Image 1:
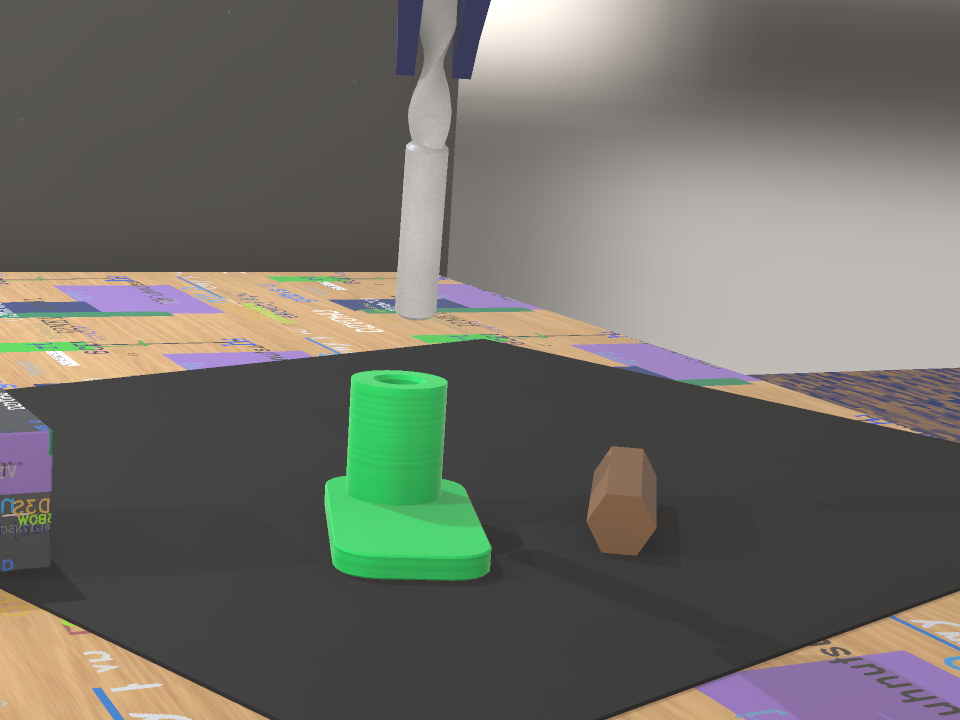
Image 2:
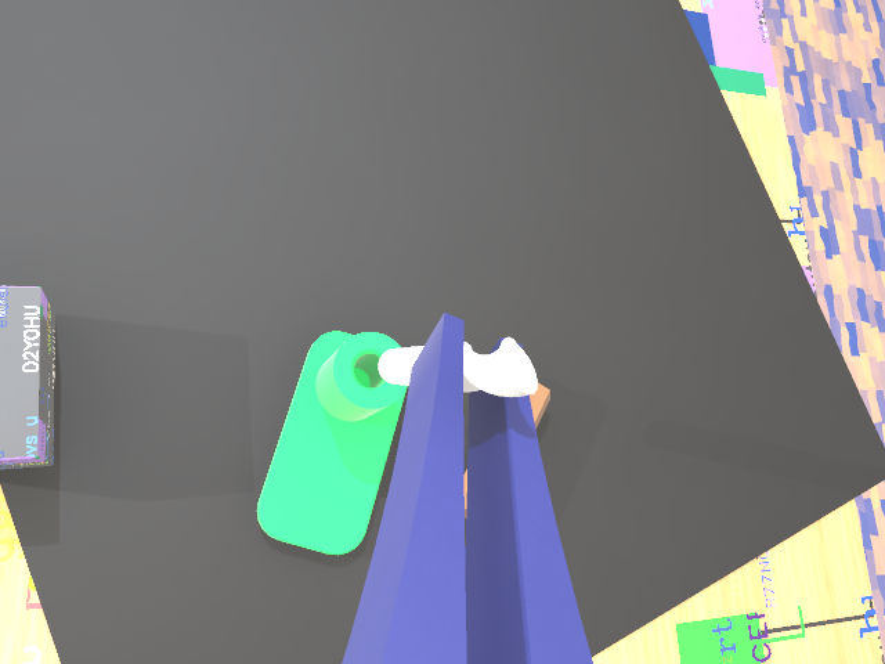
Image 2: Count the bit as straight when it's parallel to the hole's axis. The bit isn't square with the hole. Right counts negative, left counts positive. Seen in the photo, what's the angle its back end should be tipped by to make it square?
-3°
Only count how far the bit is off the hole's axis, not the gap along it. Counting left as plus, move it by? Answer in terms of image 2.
3 mm
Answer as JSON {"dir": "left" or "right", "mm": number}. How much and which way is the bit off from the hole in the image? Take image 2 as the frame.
{"dir": "right", "mm": 3}
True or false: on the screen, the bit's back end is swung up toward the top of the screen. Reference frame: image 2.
False
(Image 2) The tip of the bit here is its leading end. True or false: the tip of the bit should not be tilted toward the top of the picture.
True
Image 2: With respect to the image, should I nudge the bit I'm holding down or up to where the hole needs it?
up
